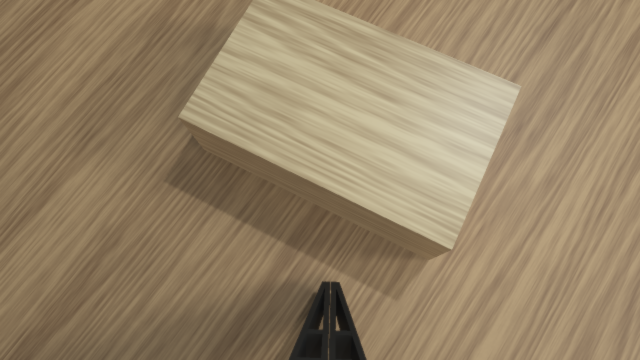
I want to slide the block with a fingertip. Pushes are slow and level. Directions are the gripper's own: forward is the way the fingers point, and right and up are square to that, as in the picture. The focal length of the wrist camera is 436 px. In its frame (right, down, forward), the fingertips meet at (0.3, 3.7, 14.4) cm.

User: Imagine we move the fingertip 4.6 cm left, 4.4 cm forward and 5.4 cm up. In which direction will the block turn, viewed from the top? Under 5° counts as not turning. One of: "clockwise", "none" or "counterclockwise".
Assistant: clockwise
